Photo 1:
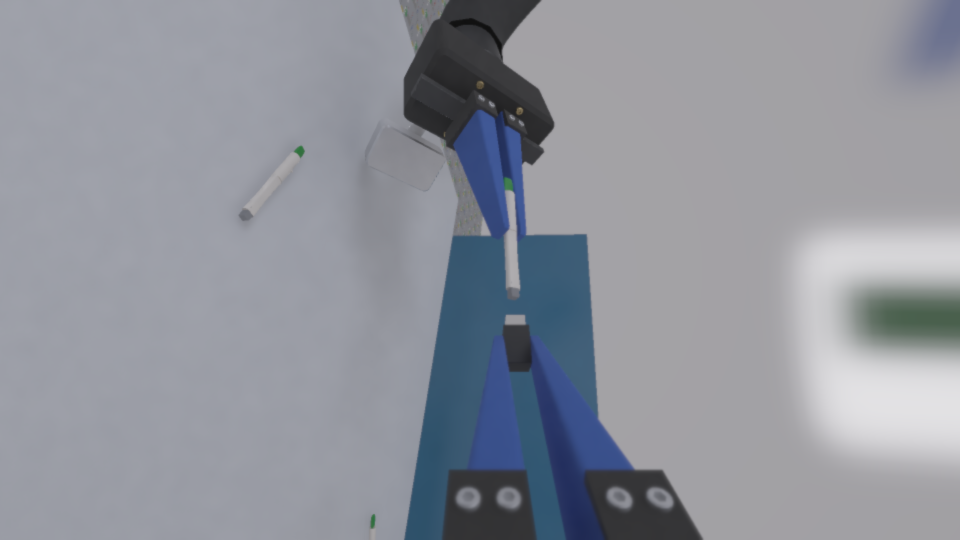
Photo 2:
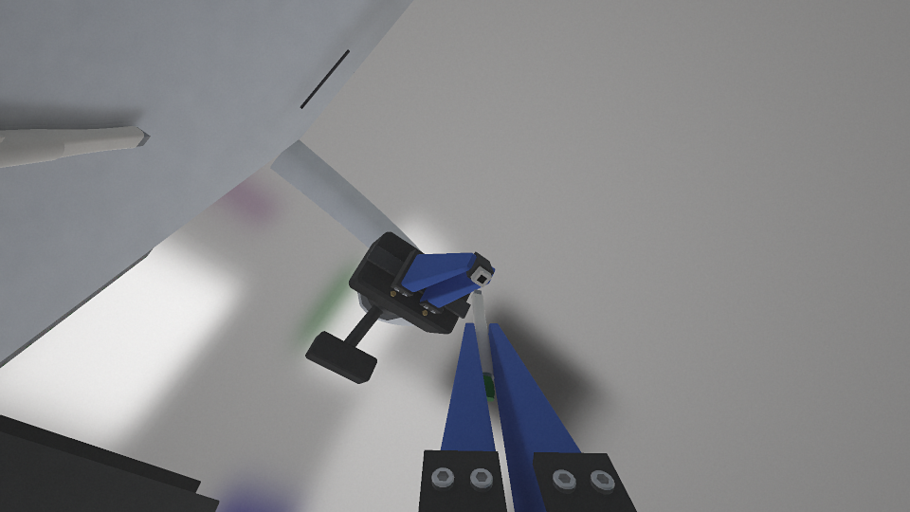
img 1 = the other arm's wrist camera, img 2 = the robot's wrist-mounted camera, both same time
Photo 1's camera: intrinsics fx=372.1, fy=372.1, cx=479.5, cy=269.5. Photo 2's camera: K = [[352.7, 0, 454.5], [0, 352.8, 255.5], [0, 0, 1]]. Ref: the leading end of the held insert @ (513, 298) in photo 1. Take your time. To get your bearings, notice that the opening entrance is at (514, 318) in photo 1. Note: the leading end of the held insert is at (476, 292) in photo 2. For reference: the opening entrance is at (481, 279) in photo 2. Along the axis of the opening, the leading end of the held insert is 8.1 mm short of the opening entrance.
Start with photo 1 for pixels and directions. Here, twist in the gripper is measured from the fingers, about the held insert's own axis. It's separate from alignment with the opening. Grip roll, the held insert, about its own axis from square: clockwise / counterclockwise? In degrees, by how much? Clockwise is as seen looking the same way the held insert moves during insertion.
Hard to tell from this view: probably between 30° clockwise and 5° counterclockwise. A closer look or another angle would help.

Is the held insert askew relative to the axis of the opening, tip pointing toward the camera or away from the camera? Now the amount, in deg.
away, 6°

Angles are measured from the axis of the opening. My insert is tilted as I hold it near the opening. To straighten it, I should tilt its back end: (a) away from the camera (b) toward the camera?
a

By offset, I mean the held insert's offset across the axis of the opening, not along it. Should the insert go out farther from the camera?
Yes

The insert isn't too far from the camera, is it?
No, it isn't.

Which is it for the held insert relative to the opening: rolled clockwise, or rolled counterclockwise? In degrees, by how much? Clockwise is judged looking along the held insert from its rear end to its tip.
Unclear from this view: probably between 7° counterclockwise and 42° counterclockwise. I'd look again from closer, or from another side.

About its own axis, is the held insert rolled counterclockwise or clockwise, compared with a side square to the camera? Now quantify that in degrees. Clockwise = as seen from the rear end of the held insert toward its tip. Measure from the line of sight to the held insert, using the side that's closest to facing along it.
Can't tell exactly from this view: somewhere between 10° counterclockwise and 64° counterclockwise. I'd look again from closer, or from another side.
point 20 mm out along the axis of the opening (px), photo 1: (512, 283)
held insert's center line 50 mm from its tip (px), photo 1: (509, 214)
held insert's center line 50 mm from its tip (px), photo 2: (483, 353)
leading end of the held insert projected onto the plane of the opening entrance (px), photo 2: (475, 285)
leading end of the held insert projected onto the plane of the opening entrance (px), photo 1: (514, 313)

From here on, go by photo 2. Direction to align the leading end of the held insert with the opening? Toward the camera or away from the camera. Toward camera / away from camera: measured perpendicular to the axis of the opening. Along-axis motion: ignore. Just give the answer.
toward

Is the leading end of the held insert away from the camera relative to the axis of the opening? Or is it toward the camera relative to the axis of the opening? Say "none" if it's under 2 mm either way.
away
